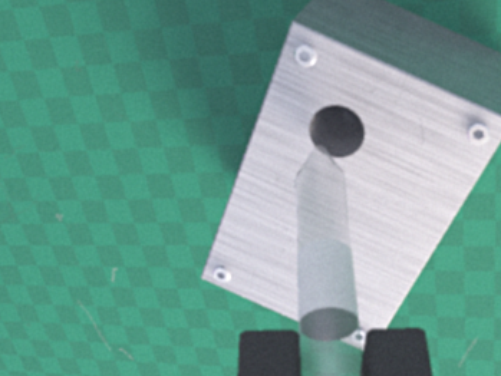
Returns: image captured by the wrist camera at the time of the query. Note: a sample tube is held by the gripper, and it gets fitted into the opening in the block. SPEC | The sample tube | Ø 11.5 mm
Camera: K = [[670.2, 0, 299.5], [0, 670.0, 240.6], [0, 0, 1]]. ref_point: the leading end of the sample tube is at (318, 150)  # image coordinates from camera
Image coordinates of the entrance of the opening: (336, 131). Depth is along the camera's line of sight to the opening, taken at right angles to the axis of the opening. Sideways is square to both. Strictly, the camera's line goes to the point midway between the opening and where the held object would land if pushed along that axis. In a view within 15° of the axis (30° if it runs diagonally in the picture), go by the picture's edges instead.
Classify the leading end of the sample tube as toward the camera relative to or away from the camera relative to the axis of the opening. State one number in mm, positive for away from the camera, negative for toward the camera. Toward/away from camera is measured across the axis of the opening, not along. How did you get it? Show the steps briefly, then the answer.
Leading end at (318, 150), opening at (336, 131)
Gap along the axis ≈ 3.5 mm
Pushed straight in, it lands at (321, 144)
Its miss has a component of 17.5 px away from the camera
Scale that way ≈ 3.78 px/mm
Offset = 17.5 / 3.78 = 4.6 mm
Answer: +4.6
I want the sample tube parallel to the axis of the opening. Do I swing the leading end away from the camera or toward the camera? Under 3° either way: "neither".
Away
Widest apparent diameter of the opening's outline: 57 px
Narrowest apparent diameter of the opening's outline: 52 px
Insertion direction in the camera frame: [0.23, -0.53, 0.82]
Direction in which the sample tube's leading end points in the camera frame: [-0.02, -0.76, 0.65]
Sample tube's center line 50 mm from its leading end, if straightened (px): (261, 267)
